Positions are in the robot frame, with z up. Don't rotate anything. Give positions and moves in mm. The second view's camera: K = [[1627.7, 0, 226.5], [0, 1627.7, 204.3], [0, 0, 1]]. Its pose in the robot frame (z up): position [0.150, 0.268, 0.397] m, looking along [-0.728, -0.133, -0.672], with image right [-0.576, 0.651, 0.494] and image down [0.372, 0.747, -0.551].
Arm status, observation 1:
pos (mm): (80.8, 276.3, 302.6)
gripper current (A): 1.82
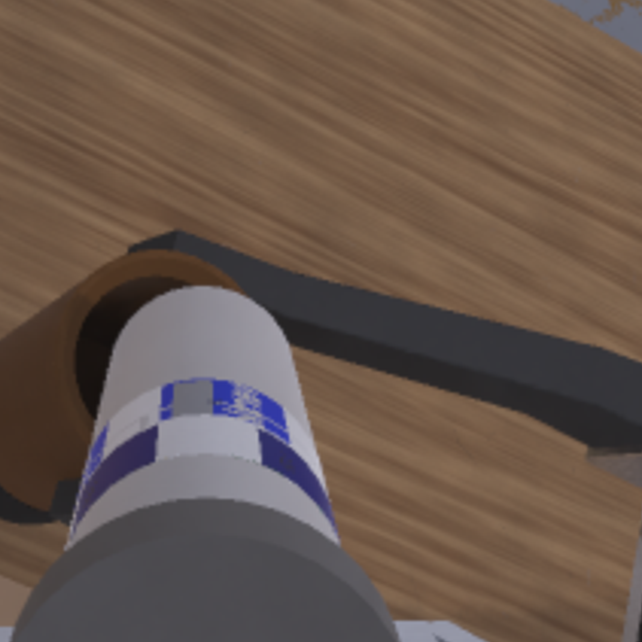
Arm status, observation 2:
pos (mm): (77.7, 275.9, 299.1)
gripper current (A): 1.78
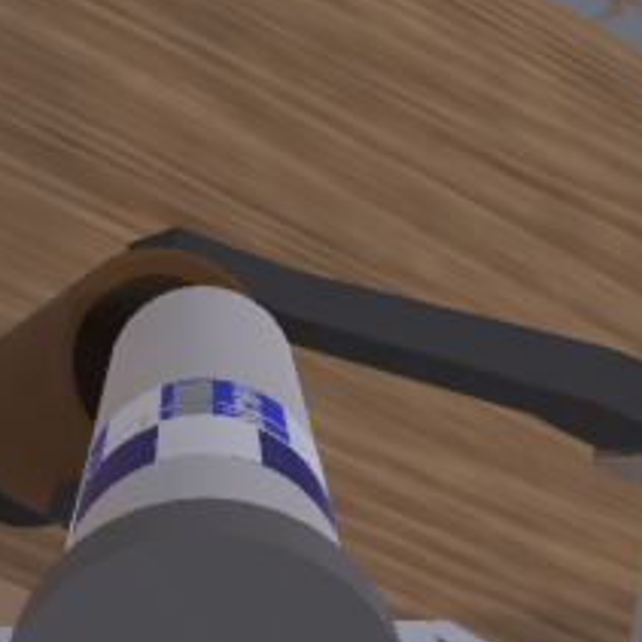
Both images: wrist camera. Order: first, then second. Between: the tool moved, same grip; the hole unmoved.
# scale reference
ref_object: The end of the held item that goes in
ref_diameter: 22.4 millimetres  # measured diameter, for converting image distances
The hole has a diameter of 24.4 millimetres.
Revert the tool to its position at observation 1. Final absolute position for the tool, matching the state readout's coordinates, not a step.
(80.8, 276.3, 302.6)
